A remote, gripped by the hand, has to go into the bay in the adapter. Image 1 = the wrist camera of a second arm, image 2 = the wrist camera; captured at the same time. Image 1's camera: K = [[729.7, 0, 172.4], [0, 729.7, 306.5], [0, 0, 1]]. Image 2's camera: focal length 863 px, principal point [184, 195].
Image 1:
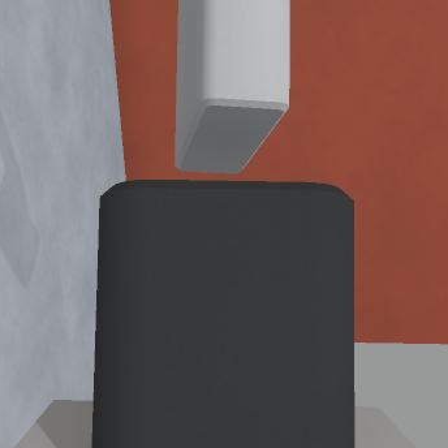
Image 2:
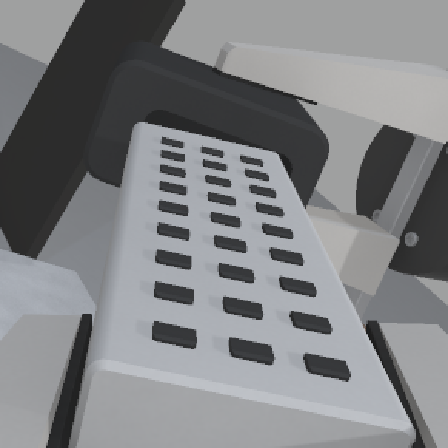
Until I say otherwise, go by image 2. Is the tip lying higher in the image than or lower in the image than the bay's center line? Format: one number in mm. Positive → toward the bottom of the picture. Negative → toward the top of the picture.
-4
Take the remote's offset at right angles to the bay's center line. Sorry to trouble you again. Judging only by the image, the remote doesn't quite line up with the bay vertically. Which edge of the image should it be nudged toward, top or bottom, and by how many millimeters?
Bottom, 4 mm
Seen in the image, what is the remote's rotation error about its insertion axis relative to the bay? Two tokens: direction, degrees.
anticlockwise 7
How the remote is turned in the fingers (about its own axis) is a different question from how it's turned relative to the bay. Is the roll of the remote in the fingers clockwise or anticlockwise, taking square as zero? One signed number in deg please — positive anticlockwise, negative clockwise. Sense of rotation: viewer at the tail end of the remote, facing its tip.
-12
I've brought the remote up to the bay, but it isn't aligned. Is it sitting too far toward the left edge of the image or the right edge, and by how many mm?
The left edge, 3 mm
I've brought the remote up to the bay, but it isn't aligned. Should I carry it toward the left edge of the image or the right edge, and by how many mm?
The right edge, 3 mm
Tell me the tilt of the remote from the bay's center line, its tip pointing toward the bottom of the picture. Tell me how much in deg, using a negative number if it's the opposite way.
0
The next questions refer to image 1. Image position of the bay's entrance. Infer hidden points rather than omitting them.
[207, 224]
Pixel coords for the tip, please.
[224, 144]
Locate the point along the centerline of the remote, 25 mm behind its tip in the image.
[226, 3]
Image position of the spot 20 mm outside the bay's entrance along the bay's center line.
[209, 105]
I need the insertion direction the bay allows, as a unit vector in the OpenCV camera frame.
[-0.02, 1.00, -0.10]
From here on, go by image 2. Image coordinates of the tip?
[202, 162]
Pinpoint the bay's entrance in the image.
[211, 164]
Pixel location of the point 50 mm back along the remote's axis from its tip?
[211, 229]
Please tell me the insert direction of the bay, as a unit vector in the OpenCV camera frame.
[-0.02, -0.29, 0.96]
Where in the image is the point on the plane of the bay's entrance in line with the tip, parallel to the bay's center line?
[200, 148]
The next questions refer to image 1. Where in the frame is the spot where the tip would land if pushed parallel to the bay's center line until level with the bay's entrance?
[223, 230]
